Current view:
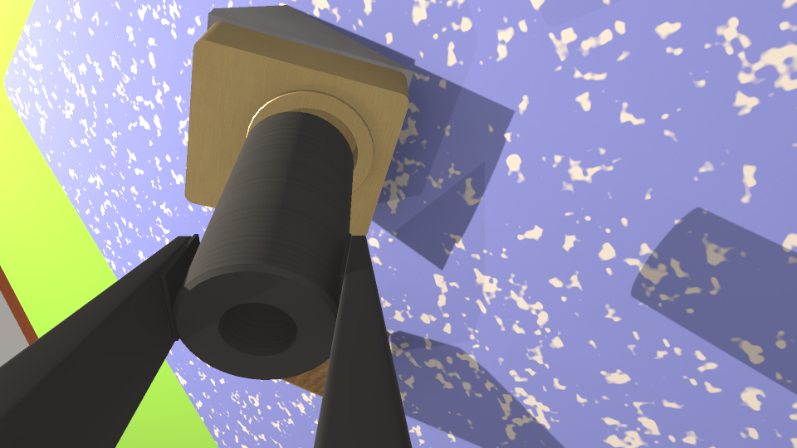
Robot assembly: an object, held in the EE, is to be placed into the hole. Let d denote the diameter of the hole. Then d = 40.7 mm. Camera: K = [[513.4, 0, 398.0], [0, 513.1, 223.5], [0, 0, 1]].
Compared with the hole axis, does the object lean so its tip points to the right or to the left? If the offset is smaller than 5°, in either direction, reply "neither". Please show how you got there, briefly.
Tip at (298, 162)
50 mm back along its center line: (277, 252)
If it were straight, that would be at (274, 252)
The difference has a component of 2.6 px to the right
At about 3.7 px/mm, that's 2.6 / 3.7 = 0.7 mm
Its rear end leans asin(0.7 / 50) = 1° that way, so its tip points to the left
Final answer: neither

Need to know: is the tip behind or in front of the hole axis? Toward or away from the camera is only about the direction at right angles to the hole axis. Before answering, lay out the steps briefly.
Tip at (298, 162), hole at (310, 152)
Gap along the axis ≈ 35.7 mm
Pushed straight in, it lands at (310, 119)
Its miss has a component of 31.6 px toward the viewer
Scale that way ≈ 2.12 px/mm
Offset = 31.6 / 2.12 = 14.9 mm
Final answer: In front

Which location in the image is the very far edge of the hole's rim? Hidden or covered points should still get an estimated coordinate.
(300, 190)

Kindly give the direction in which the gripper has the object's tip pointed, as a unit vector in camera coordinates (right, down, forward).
[-0.04, -0.59, 0.80]

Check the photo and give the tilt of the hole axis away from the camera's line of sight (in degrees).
29°

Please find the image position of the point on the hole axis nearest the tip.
(299, 198)
